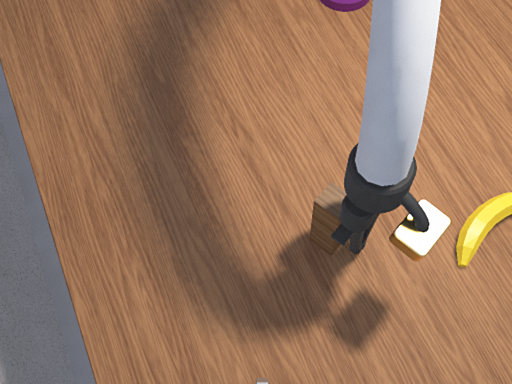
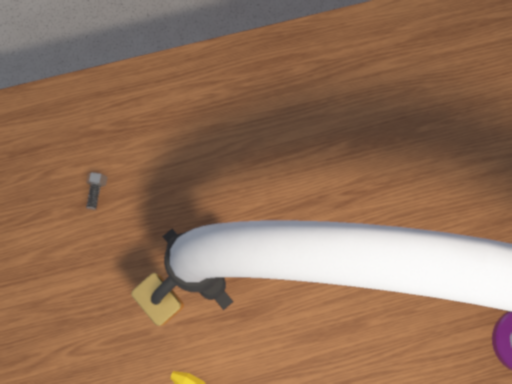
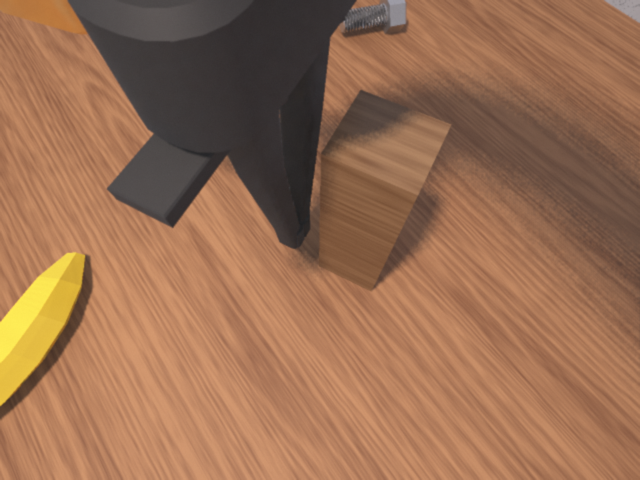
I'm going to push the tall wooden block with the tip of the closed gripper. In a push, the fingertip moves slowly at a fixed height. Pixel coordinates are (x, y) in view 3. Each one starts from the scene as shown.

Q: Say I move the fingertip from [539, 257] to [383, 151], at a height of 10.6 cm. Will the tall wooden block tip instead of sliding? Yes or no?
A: Yes

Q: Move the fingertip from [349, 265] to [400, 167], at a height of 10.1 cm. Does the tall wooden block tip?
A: Yes.
